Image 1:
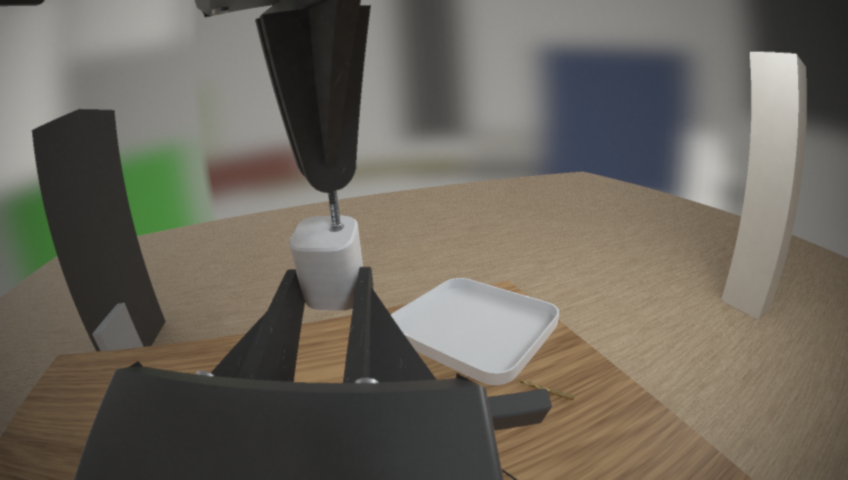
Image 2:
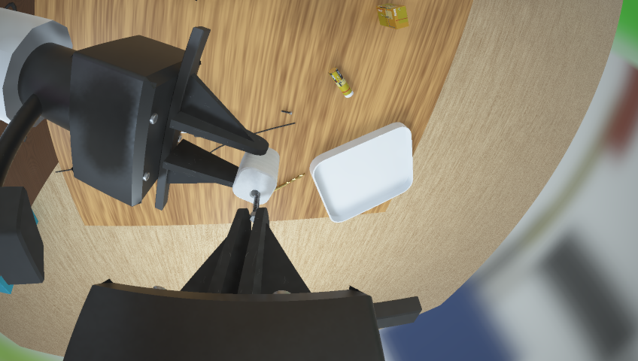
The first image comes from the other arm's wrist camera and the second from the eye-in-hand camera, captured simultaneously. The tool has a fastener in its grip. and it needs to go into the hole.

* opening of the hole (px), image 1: (335, 227)
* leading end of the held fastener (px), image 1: (336, 224)
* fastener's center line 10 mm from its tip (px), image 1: (332, 195)
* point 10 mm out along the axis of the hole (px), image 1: (331, 199)
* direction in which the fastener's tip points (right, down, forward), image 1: [0.00, 0.85, 0.53]
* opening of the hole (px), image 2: (254, 194)
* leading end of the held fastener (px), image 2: (257, 195)
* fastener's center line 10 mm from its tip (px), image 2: (255, 209)
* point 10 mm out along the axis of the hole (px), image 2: (252, 207)
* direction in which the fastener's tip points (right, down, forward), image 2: [-0.11, -0.60, 0.79]
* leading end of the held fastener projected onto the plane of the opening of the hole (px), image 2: (257, 195)
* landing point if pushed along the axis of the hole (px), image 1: (336, 224)
